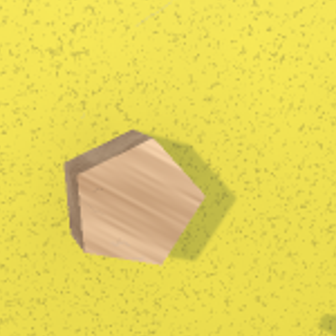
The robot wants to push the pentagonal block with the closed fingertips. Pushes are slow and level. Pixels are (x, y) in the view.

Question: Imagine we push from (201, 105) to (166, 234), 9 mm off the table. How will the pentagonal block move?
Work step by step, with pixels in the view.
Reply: In the view, it goes mostly down.
The center of mass is at (126, 198).
The push's line passes right of the center of mass.
Pushing down, right of the center of mass, turns it clockwise.
Answer: It slides, and turns clockwise by about 45° (seen from above).
